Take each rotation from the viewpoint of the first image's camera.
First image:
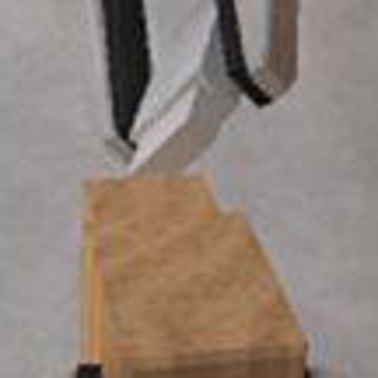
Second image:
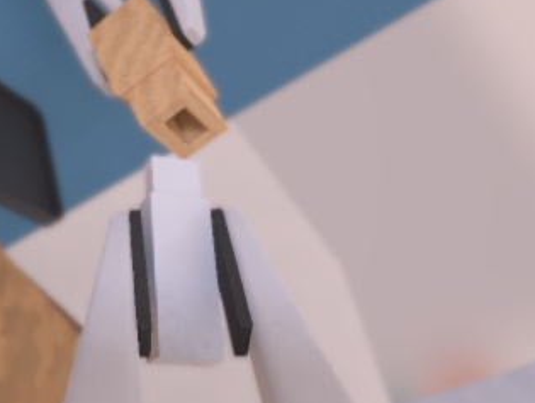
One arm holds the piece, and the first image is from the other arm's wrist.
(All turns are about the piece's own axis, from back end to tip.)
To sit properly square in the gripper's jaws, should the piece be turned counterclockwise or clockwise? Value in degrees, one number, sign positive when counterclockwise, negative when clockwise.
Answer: -18
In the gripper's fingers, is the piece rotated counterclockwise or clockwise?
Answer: counterclockwise
